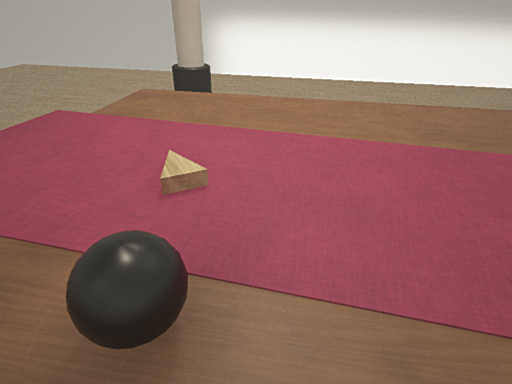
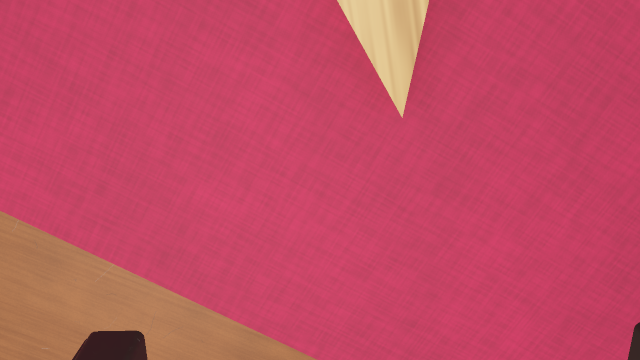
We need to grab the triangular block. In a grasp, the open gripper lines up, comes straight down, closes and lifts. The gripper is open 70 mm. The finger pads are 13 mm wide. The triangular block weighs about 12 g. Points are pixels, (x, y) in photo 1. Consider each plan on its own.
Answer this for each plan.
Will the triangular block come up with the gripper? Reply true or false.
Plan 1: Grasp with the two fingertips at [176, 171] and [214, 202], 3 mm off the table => false
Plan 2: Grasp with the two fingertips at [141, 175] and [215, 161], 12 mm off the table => true
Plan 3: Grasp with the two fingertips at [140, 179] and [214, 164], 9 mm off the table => true
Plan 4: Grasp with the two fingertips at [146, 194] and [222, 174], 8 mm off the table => true
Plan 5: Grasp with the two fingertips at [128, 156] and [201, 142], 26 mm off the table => false
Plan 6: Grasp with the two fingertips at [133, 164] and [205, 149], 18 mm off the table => false
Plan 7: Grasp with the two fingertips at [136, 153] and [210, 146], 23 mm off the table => false
